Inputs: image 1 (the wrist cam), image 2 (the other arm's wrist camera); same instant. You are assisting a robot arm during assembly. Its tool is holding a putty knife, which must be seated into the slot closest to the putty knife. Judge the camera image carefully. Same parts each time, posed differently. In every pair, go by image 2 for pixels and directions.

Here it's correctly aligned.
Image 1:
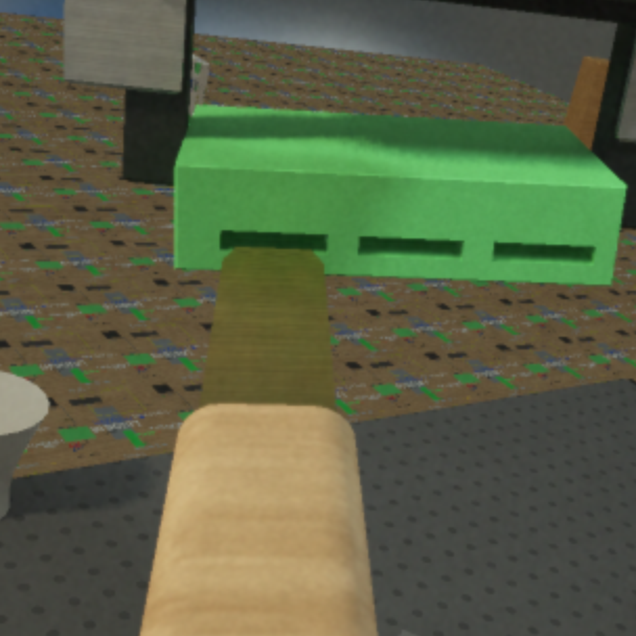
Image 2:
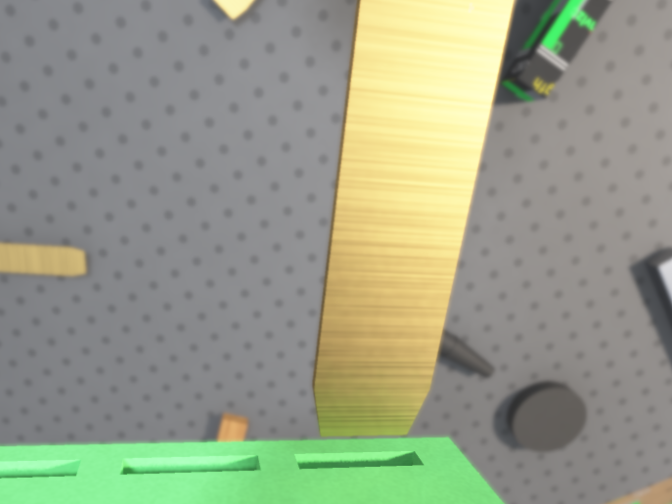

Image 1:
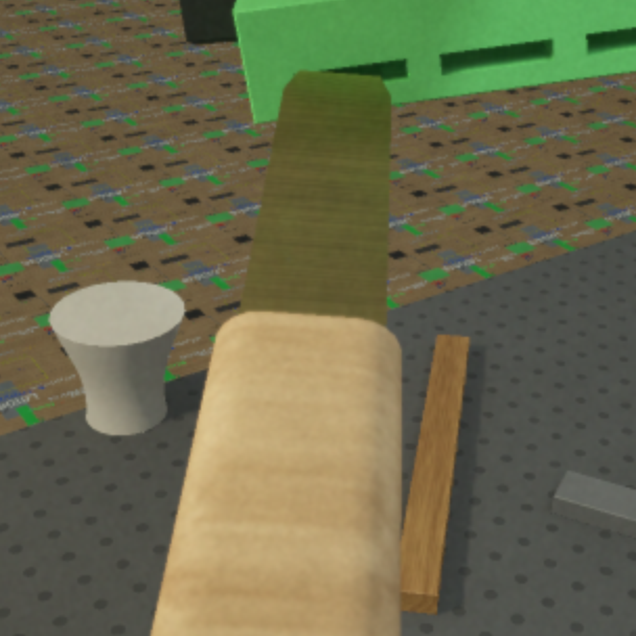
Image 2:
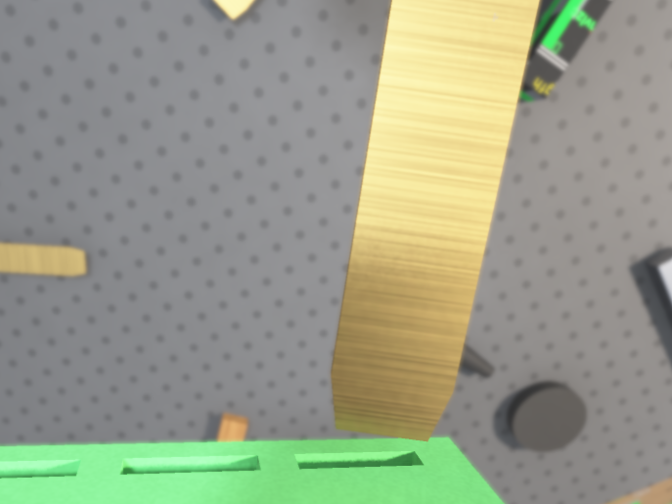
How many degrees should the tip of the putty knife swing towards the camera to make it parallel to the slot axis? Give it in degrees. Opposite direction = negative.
-10
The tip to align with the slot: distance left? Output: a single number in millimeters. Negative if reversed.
2.5
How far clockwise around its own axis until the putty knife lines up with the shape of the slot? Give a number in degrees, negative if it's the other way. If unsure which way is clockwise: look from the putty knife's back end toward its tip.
-12
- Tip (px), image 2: (381, 434)
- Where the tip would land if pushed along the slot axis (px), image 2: (375, 468)
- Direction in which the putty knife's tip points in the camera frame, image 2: [-0.13, 0.96, 0.23]

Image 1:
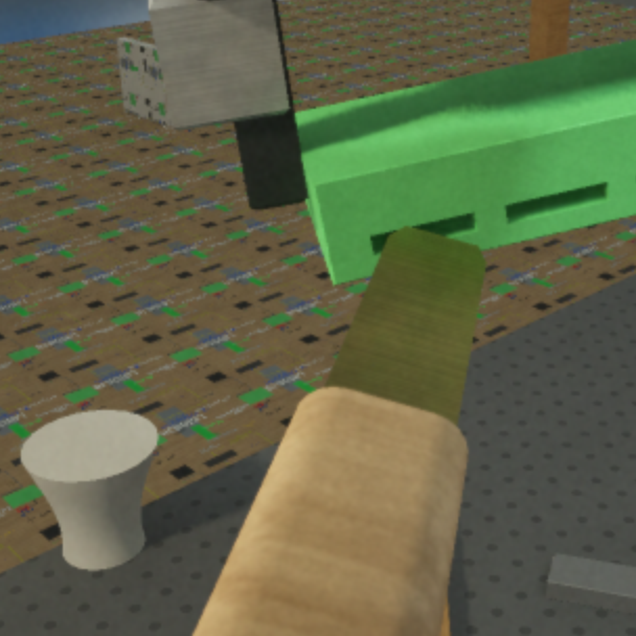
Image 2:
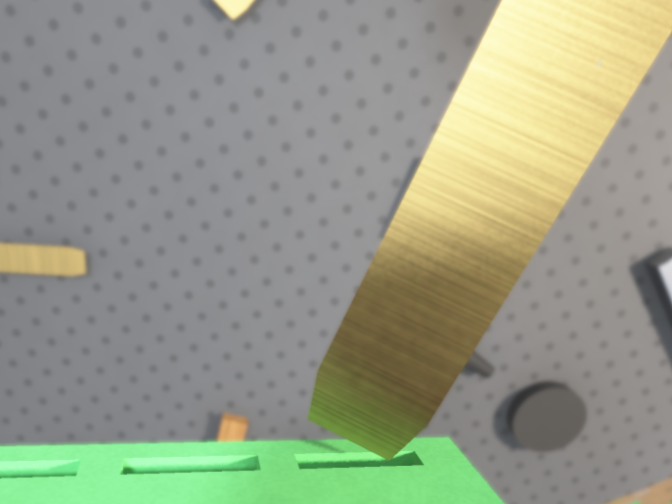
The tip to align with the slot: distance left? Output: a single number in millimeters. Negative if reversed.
-2.1
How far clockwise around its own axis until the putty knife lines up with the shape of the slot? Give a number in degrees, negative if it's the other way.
-23
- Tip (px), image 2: (348, 438)
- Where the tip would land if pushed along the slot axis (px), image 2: (345, 460)
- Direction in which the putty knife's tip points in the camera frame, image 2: [-0.39, 0.85, 0.36]

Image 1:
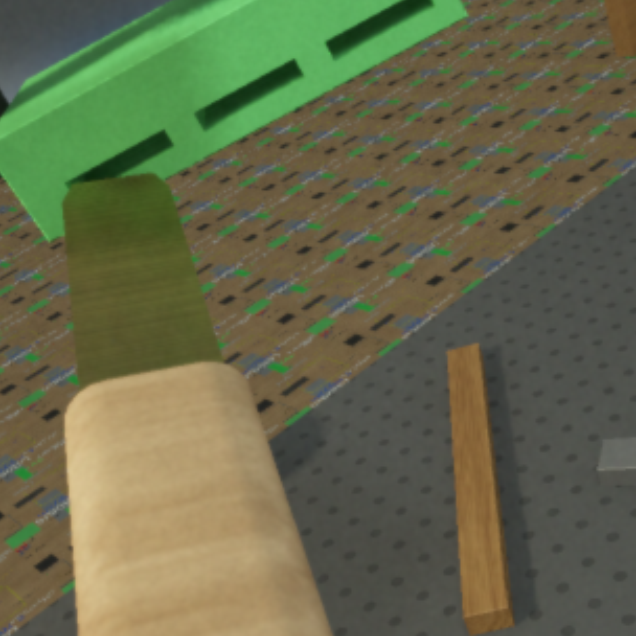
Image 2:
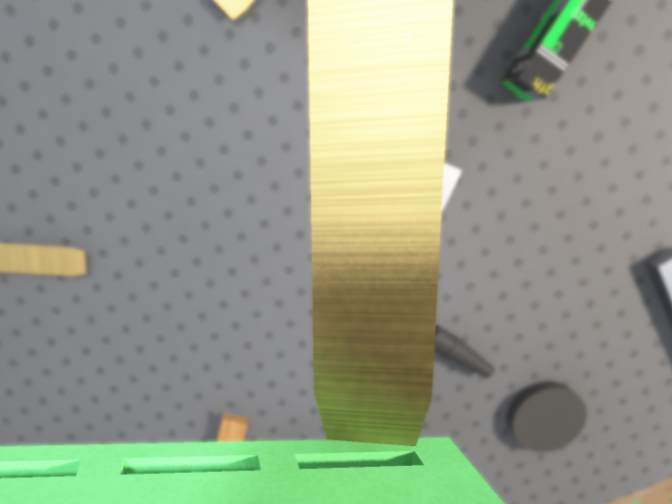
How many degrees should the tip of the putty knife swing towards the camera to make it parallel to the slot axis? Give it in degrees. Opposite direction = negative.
-5
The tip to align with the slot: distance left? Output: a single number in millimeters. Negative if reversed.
1.2
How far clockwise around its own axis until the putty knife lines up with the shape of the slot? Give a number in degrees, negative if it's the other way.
-23
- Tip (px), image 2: (370, 441)
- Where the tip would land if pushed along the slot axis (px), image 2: (368, 455)
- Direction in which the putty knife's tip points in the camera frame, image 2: [0.03, 0.96, 0.27]

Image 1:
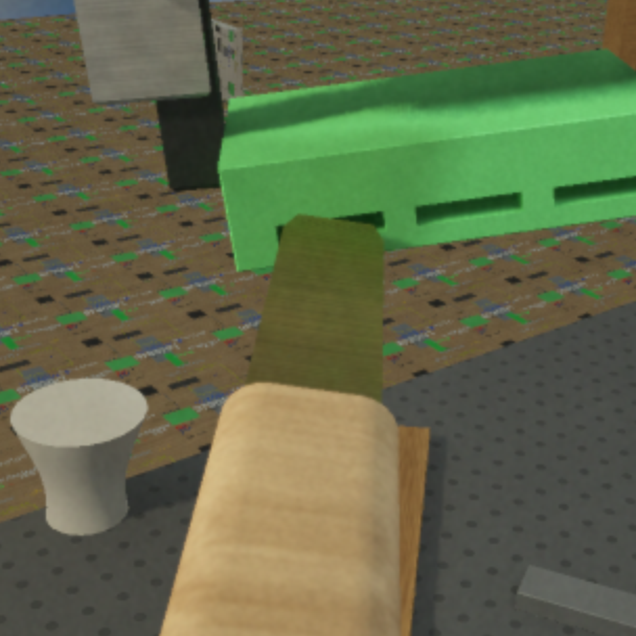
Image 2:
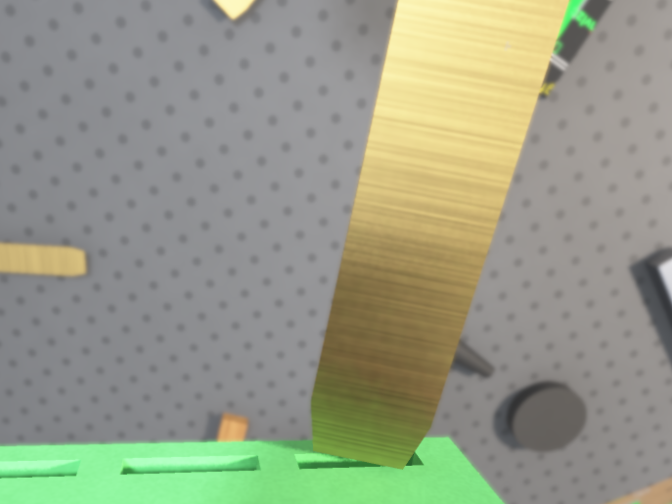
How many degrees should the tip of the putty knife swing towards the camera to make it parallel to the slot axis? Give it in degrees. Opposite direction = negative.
-2
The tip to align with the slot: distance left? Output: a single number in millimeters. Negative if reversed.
-0.3
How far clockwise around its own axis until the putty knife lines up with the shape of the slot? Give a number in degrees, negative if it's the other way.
-16
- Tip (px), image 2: (357, 458)
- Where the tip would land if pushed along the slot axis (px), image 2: (356, 466)
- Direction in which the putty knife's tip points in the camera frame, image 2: [-0.17, 0.91, 0.37]

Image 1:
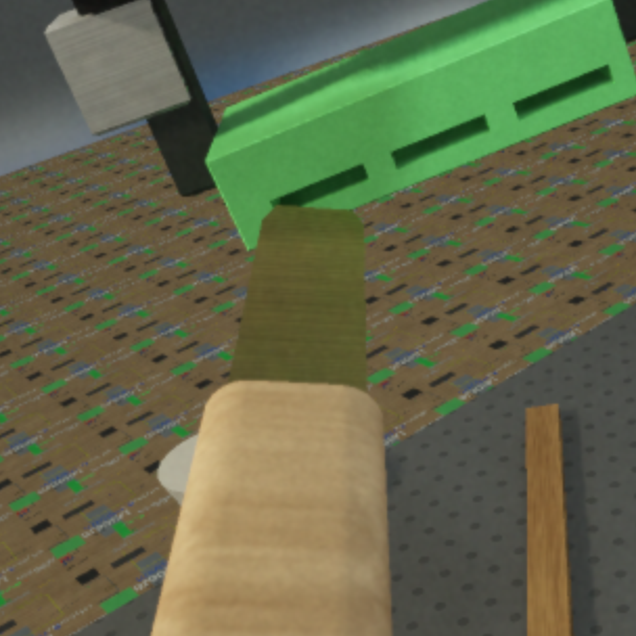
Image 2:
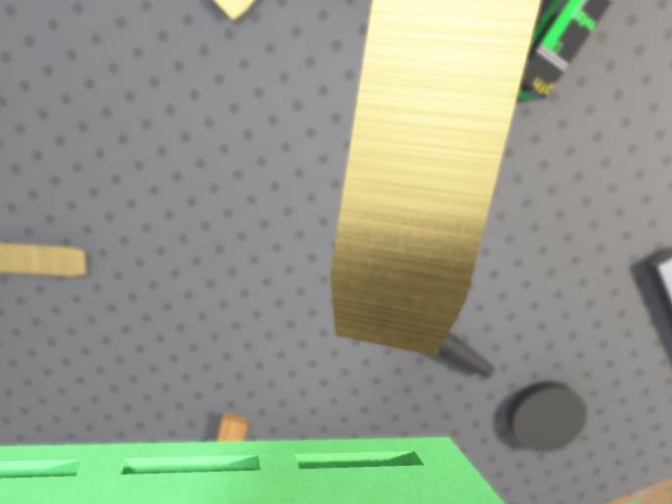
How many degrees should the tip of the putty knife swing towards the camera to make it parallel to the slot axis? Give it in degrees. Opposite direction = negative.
-4
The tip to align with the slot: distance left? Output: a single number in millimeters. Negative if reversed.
0.9
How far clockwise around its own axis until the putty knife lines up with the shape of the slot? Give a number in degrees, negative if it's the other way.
-26
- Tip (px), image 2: (385, 344)
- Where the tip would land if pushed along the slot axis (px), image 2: (363, 469)
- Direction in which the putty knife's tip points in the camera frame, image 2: [-0.12, 0.94, 0.32]
